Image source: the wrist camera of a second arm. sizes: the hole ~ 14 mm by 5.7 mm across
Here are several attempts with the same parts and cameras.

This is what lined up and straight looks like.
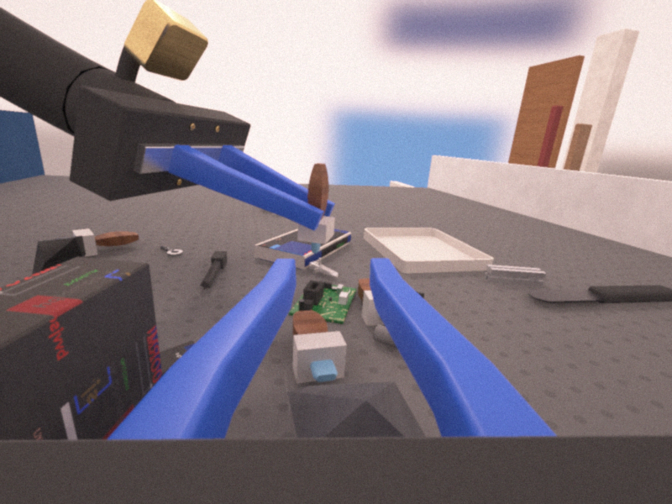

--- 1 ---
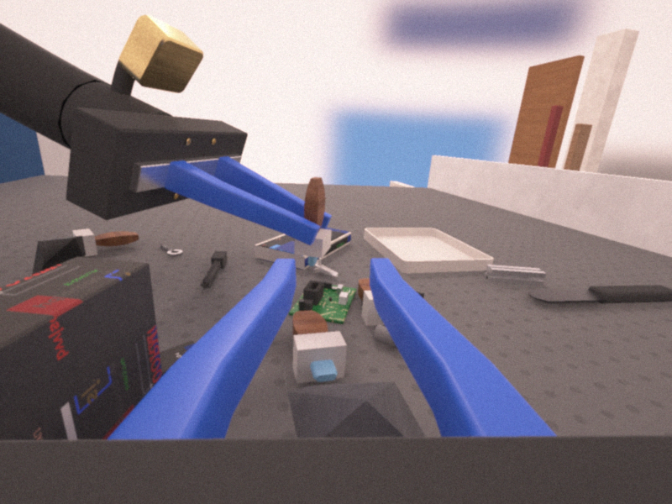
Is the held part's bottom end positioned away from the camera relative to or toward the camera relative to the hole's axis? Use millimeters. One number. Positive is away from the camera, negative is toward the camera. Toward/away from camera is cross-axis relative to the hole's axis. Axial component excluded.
-2.0
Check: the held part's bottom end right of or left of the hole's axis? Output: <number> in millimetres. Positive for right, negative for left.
-2.1
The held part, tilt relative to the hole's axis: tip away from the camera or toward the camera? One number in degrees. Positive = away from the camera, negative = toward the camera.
+1
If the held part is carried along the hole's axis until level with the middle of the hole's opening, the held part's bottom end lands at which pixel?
[311, 286]
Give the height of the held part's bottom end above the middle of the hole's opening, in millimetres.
20.6 mm
